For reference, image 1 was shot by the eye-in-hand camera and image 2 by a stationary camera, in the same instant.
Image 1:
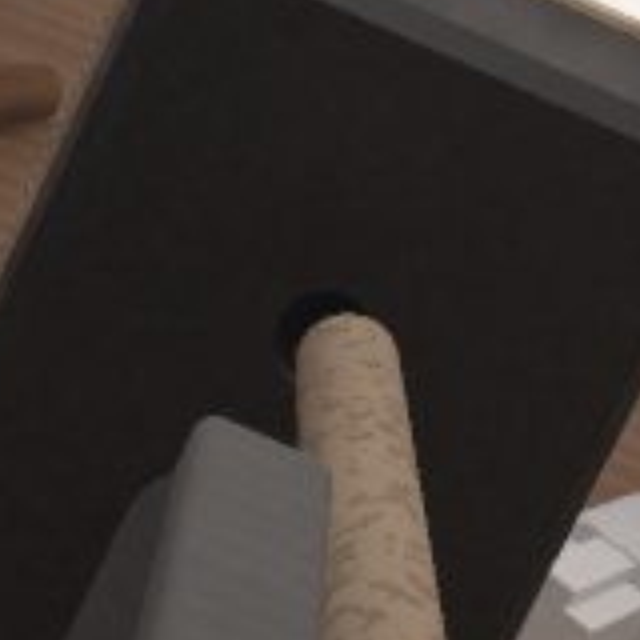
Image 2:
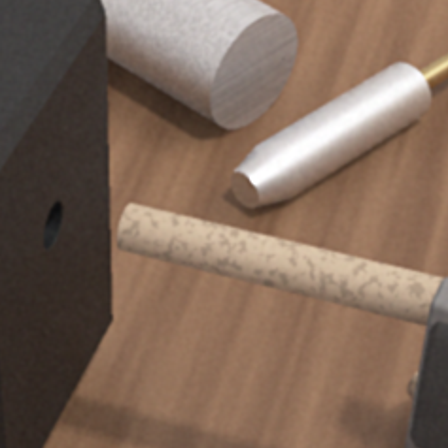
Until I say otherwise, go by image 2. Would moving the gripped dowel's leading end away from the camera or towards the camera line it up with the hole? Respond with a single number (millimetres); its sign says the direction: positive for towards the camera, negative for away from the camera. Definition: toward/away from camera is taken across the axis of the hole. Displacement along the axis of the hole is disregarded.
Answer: -2.4

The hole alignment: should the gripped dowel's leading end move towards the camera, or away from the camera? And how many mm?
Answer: 2.4 mm away

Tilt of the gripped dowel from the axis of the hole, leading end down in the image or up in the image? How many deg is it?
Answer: 0°

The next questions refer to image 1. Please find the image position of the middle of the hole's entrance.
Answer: [323, 340]

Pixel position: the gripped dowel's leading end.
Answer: [347, 363]

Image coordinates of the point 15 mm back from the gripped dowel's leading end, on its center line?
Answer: [358, 479]

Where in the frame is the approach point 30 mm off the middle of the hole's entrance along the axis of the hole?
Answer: [341, 575]

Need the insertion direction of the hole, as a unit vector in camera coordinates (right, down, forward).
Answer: [-0.07, -0.16, 0.98]

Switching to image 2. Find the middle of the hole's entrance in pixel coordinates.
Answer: [53, 225]

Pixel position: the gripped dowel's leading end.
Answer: [125, 226]

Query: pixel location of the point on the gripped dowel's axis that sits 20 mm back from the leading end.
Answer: [271, 262]

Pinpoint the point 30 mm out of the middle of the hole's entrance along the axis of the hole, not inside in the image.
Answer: [267, 278]

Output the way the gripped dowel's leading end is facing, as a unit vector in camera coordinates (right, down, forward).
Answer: [-0.94, -0.22, 0.26]

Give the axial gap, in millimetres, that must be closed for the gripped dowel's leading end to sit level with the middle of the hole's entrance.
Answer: 10.5 mm

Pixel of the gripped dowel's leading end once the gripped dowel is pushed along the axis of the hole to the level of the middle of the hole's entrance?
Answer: [51, 208]

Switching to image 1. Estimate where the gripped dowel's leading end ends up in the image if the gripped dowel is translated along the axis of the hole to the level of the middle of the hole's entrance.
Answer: [340, 298]

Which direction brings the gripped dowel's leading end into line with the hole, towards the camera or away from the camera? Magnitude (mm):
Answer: 2.9 mm away

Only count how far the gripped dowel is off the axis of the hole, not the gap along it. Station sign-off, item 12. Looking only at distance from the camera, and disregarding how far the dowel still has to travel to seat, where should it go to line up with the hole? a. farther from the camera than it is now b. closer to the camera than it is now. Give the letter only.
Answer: a
